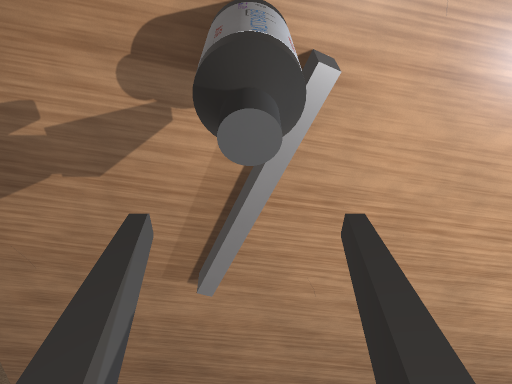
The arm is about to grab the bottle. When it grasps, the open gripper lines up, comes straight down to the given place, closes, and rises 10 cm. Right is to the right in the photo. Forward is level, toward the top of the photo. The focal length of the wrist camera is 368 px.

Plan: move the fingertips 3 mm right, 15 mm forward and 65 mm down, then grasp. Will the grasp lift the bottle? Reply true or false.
true
